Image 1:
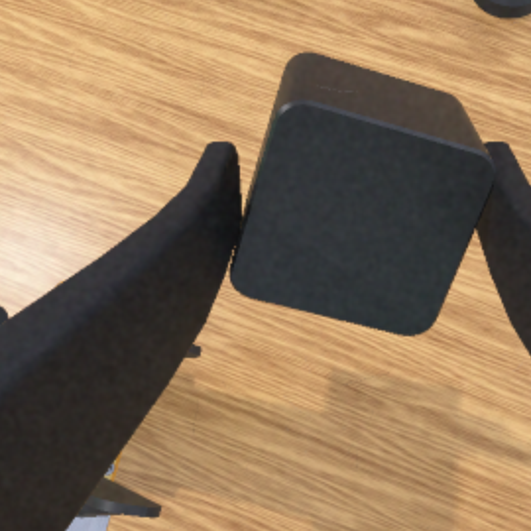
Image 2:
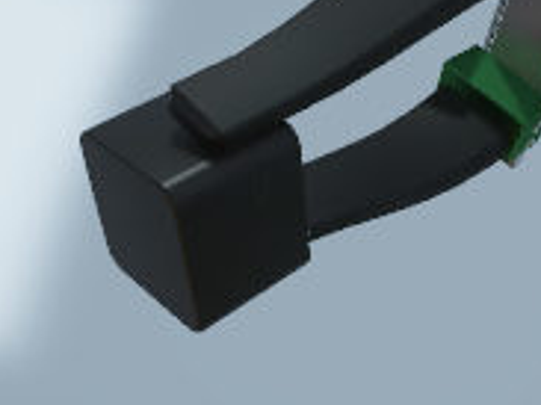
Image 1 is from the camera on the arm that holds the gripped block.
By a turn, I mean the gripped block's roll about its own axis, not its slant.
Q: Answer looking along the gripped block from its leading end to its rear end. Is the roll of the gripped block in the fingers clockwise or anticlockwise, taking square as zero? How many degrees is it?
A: 18° anticlockwise

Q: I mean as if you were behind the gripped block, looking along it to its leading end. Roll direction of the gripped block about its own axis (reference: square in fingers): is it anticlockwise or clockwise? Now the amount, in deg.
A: 18° clockwise

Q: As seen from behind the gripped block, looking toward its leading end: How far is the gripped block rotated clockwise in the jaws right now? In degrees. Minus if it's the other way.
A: 18

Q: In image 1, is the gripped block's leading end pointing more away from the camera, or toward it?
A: Away
